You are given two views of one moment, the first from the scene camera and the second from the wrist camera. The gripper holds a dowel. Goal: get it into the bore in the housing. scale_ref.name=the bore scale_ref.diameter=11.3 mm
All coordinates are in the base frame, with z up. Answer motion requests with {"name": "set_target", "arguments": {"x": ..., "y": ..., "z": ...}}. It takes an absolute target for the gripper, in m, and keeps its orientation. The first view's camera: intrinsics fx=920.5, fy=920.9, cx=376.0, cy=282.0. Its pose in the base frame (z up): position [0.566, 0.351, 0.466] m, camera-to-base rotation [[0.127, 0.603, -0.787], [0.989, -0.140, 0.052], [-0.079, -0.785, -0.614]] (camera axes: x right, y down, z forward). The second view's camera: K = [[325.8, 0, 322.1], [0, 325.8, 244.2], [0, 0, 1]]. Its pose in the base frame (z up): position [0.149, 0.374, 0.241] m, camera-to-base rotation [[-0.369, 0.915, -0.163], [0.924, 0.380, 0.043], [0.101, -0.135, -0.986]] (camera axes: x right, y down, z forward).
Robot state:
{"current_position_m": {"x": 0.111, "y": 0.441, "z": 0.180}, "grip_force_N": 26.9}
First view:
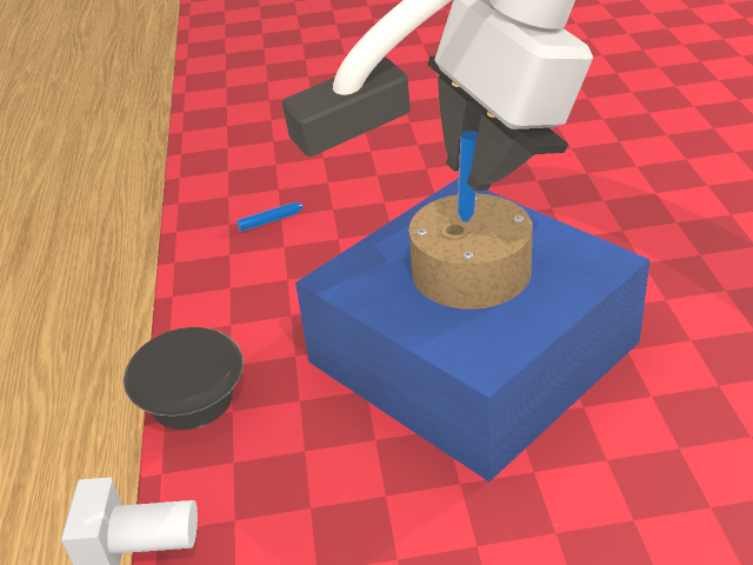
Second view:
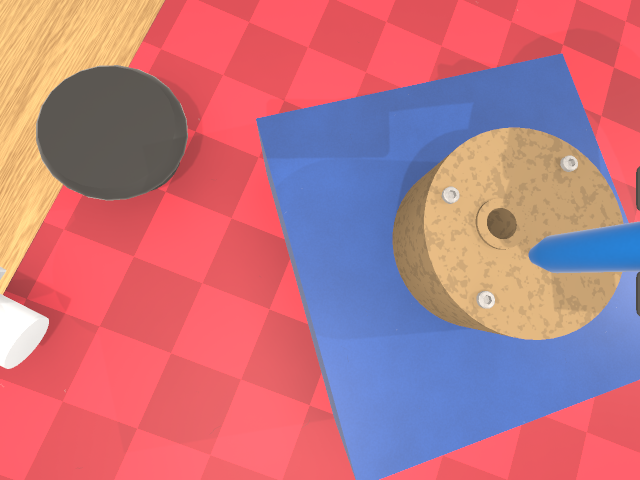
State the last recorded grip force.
26.9 N
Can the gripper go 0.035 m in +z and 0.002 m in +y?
{"name": "set_target", "arguments": {"x": 0.111, "y": 0.443, "z": 0.215}}
